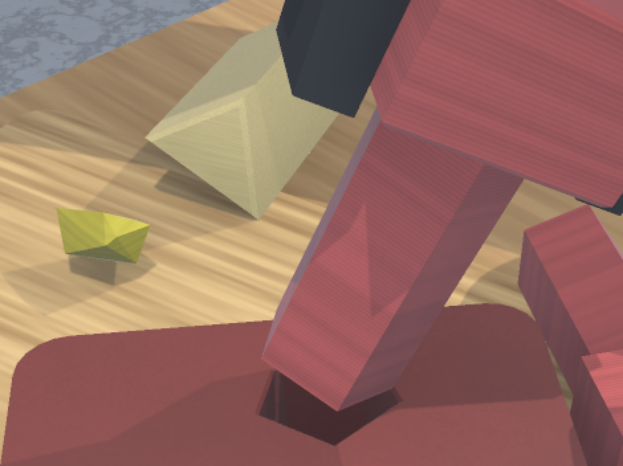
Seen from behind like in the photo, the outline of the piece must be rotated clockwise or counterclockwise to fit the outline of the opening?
clockwise
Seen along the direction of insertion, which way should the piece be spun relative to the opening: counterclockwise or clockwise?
It should be spun clockwise.
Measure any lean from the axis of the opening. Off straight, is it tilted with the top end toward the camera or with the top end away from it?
Top away
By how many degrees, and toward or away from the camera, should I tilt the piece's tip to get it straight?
2 degrees, away from the camera.
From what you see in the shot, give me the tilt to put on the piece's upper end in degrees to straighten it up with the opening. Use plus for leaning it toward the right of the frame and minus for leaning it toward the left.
-26°
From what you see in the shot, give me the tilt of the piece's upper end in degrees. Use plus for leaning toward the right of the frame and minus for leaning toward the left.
26°
